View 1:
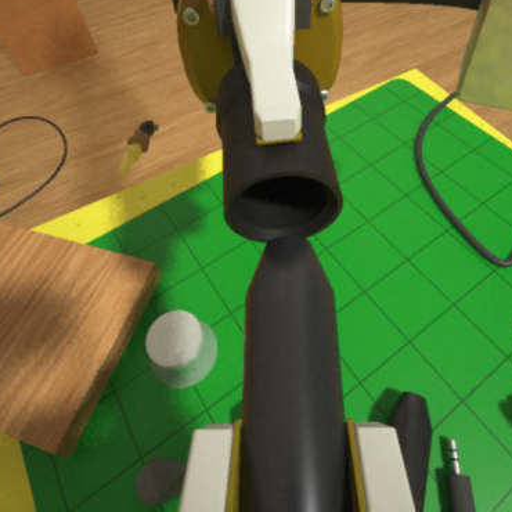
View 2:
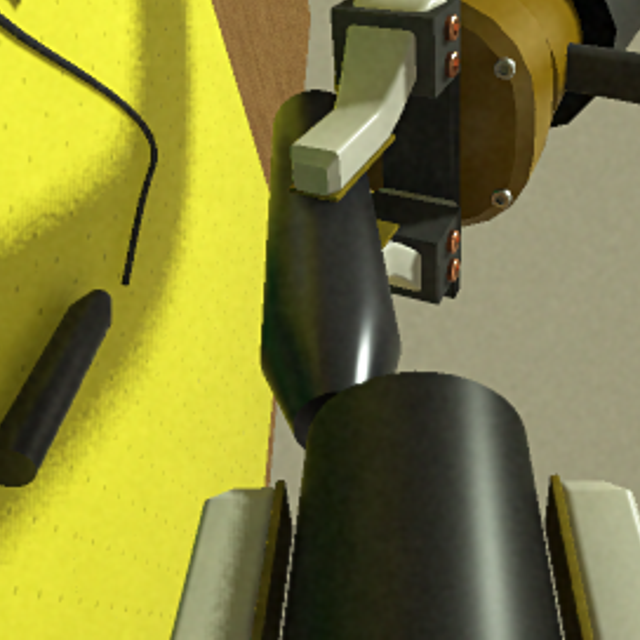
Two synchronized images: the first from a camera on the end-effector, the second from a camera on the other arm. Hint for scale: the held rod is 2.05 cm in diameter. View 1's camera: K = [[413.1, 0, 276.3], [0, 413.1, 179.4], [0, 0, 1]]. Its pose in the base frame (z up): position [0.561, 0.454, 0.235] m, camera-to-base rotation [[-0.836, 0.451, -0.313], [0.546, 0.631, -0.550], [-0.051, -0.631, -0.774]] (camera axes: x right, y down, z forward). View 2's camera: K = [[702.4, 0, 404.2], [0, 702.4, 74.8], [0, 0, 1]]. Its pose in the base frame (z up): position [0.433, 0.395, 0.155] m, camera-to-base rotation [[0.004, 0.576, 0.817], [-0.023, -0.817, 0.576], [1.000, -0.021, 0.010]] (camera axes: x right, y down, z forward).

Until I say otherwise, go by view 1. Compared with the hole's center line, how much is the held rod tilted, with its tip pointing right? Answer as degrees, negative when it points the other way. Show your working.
Tip at (288,245)
30 mm back along its center line: (292,380)
If it were straight, that would be at (306,375)
The difference has a component of 15.4 px left
At about 4.93 px/mm, that's 15.4 / 4.93 = 3.1 mm
Its back end leans asin(3.1 / 30) = 6° that way, so its tip points right
=> 6
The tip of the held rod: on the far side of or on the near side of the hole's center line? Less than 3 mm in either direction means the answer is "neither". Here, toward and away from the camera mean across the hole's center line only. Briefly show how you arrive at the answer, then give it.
View 1: tip at (288,245), hole at (283,211)
View 2: tip at (336,424), hole at (416,447)
Let g be the gap along the axis, d the offset away from view 1's camera, and s the offset to the right in view 1
s ≈ 0.0 mm
In view 1 it looks 8.4 mm out along the axis: 0.81 g + 0.58 d = 8.4
In view 2 it looks -10.3 mm across the axis (right is positive): -1.0 d + 0.05 s = -10.3
Solving: g = 3.0 mm, d = 10.3 mm
=> far side
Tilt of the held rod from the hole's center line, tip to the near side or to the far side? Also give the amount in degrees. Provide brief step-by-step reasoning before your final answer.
If it were straight, the held rod would be seen about 59° from end-on
It's seen about 67° from end-on
Its back end leans 67 - 59 = 8° to the far side, so its tip points to the near side
=> near side, 8°
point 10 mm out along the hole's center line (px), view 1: (289,249)
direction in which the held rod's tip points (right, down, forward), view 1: [-0.01, -0.85, 0.52]
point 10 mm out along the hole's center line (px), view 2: (415,379)
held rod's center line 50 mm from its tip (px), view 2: (321,213)
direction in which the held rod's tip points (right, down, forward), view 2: [0.15, 0.37, -0.92]
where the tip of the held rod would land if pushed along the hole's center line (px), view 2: (334,446)
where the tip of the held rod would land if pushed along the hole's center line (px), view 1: (287,235)
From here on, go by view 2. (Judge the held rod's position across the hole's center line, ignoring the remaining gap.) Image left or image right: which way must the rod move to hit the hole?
Image right
